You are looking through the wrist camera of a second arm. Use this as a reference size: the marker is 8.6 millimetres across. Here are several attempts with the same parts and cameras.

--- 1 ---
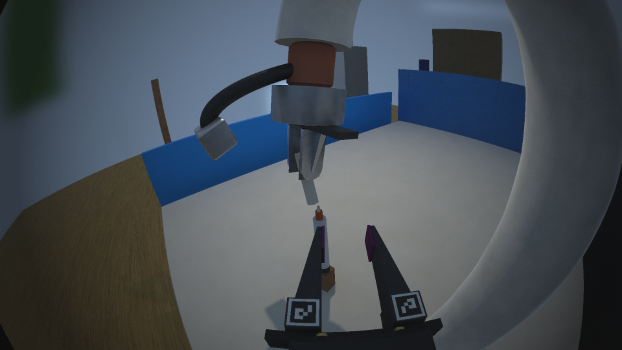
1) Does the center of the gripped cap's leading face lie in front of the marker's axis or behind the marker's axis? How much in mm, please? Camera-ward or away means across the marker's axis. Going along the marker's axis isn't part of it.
Behind, 3.3 mm
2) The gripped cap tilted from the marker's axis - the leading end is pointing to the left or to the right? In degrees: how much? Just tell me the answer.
Right, 8.4°
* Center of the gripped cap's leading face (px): [313, 203]
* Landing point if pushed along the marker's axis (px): [313, 204]
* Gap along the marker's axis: 2.1 mm

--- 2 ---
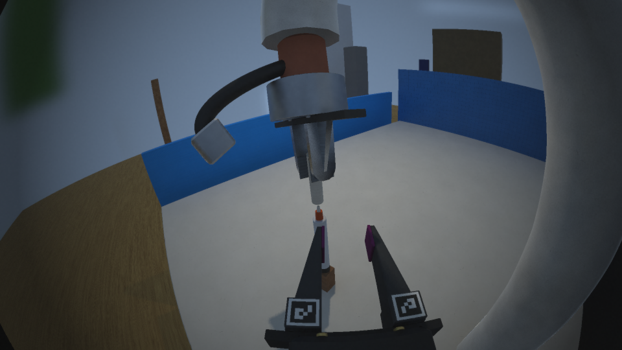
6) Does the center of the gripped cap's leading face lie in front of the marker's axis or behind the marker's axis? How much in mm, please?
In front, 0.1 mm
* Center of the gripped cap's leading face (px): [317, 201]
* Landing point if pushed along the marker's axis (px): [318, 206]
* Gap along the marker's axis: 6.5 mm

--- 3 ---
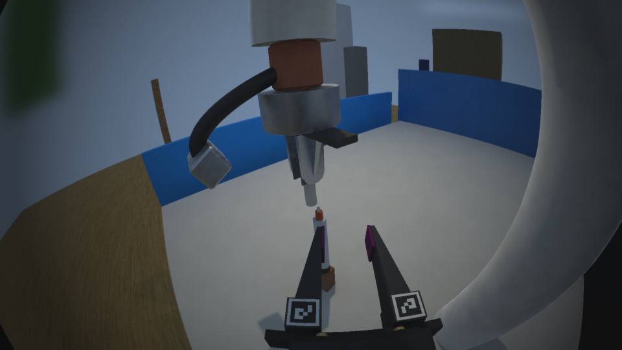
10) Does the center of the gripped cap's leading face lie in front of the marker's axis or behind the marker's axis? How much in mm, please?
Behind, 6.0 mm
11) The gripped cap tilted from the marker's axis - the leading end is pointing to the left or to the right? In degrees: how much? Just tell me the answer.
0.0°
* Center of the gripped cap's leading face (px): [311, 203]
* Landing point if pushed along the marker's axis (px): [311, 203]
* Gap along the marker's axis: 0.2 mm

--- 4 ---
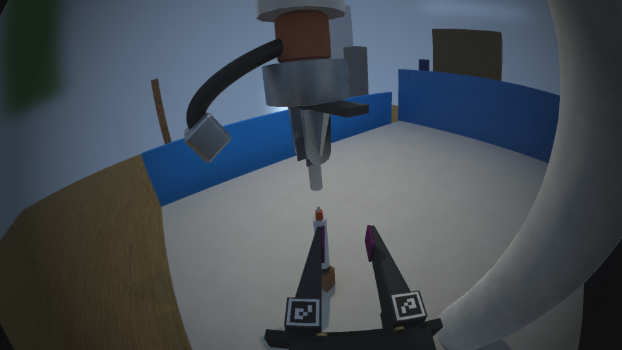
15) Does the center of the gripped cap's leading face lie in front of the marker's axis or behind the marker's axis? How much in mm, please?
0.0 mm
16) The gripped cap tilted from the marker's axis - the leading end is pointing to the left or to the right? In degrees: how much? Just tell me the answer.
0.0°
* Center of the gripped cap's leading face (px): [316, 187]
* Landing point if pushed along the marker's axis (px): [318, 206]
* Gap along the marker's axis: 22.3 mm

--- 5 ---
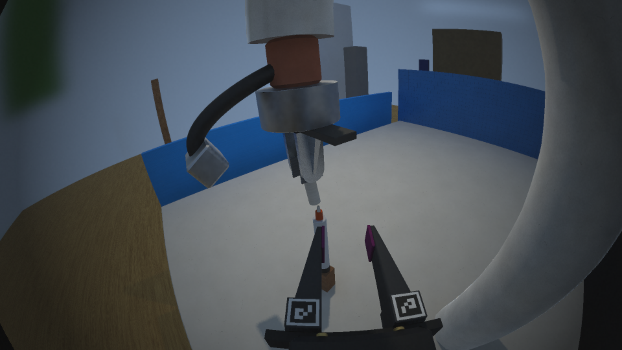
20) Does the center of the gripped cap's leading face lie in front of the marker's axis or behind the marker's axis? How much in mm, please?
Behind, 3.0 mm
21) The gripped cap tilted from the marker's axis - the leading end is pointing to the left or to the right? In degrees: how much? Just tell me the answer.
Right, 6.7°
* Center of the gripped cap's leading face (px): [314, 202]
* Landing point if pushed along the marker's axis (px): [315, 204]
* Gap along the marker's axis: 3.3 mm

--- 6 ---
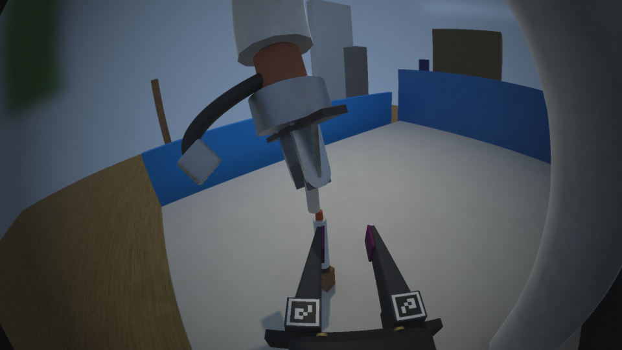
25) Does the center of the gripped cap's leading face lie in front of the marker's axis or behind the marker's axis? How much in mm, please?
In front, 9.0 mm
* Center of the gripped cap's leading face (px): [314, 209]
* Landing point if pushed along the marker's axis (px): [314, 211]
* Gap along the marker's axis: 2.7 mm

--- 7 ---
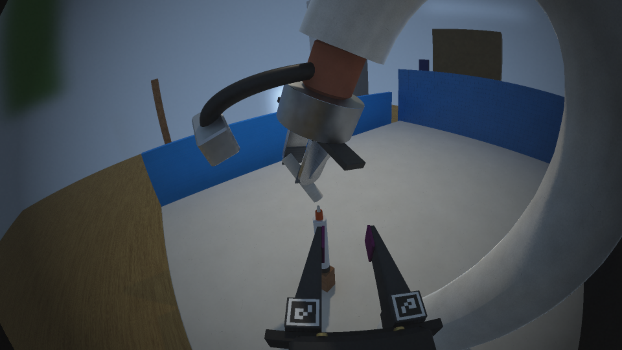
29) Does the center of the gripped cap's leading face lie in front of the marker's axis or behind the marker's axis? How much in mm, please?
Behind, 3.4 mm
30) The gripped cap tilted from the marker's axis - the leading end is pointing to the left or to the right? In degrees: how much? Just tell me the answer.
Right, 31.2°
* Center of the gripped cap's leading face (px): [318, 198]
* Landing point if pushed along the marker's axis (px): [319, 204]
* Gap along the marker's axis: 6.9 mm

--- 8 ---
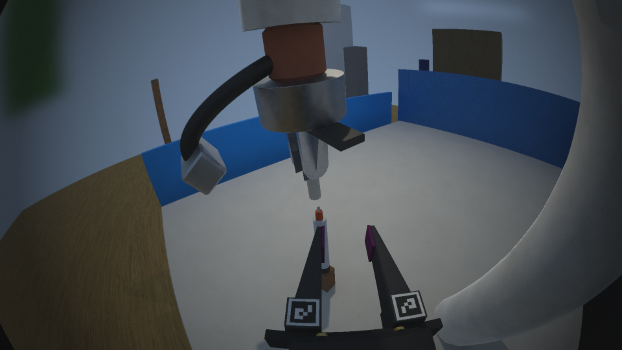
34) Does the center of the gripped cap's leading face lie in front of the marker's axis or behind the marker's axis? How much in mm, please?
Behind, 0.7 mm
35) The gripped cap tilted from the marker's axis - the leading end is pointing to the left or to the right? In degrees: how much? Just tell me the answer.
Right, 1.9°
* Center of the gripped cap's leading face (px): [315, 196]
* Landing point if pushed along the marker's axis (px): [316, 205]
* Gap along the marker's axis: 12.0 mm
